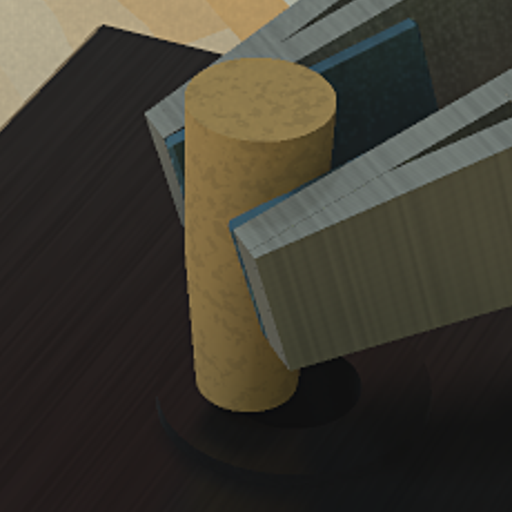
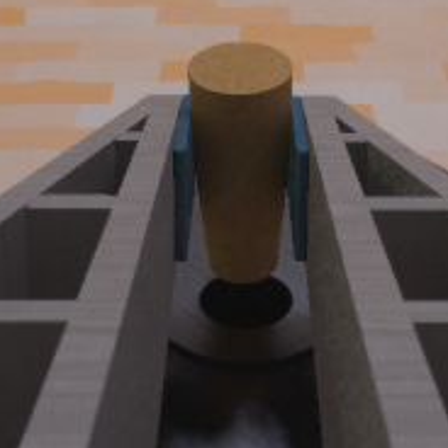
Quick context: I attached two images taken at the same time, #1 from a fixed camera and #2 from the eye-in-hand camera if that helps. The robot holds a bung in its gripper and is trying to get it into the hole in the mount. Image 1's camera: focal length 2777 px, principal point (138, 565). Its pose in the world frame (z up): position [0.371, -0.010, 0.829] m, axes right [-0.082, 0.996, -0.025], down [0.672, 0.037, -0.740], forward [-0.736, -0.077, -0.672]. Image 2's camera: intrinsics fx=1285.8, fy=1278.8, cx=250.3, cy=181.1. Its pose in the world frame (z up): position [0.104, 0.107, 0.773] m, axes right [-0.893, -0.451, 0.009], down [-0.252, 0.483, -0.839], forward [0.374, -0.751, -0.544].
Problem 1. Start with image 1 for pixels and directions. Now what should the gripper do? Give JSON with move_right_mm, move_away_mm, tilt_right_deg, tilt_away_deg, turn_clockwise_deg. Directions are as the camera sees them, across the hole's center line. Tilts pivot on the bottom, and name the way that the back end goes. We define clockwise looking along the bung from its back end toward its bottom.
{"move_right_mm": 4.4, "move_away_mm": 2.4, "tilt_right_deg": -2, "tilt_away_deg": 0, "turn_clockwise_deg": 0}
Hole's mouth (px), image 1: (293, 385)
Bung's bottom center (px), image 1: (246, 379)
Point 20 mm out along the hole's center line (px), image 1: (296, 210)
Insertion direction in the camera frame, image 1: [0.02, 0.74, 0.67]
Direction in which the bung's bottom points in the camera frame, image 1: [-0.01, 0.74, 0.68]
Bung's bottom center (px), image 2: (243, 261)
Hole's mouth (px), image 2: (246, 299)
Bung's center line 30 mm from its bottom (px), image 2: (240, 73)
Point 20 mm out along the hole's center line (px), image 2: (247, 175)
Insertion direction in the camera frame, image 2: [-0.01, 0.84, 0.54]
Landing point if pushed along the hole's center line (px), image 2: (243, 276)
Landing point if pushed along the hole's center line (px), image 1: (246, 401)
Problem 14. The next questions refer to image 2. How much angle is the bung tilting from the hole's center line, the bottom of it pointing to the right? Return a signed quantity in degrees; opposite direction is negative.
1
